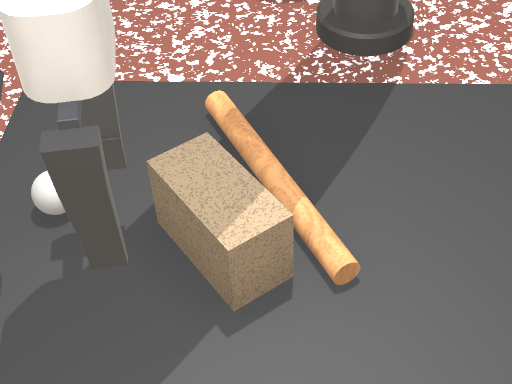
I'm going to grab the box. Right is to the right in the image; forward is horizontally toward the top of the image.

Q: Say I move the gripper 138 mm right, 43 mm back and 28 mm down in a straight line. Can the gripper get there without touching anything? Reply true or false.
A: false
